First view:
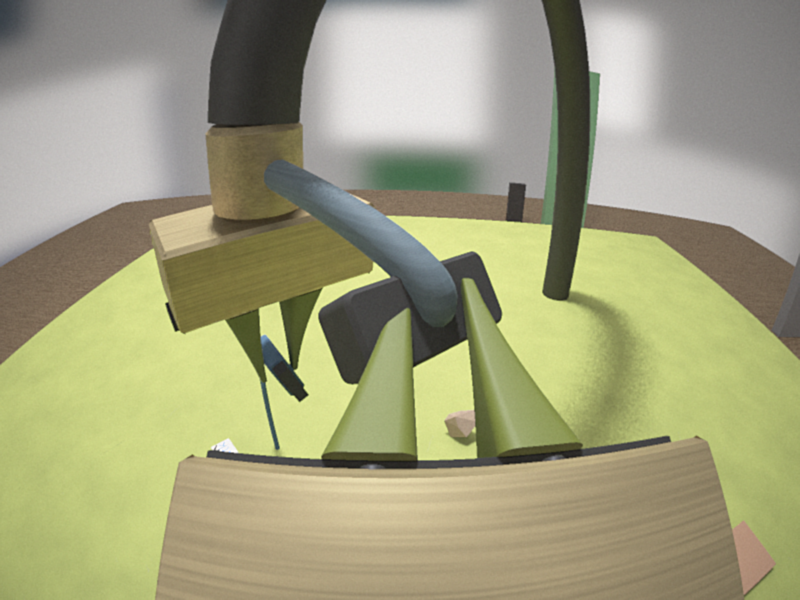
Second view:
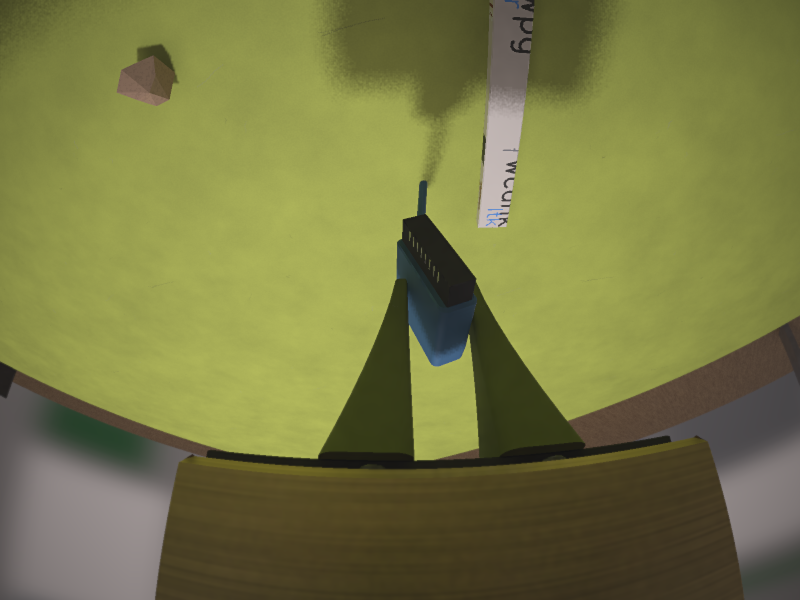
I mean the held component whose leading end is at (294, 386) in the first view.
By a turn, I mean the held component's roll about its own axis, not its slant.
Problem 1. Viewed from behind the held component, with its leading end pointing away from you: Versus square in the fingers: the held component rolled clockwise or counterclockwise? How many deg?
Clockwise, 22.1°
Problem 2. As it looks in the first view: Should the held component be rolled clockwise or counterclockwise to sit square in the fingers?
Clockwise
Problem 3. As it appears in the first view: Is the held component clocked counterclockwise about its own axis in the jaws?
Yes
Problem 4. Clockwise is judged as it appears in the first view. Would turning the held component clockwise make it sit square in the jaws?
Yes
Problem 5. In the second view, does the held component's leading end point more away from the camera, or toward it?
Toward
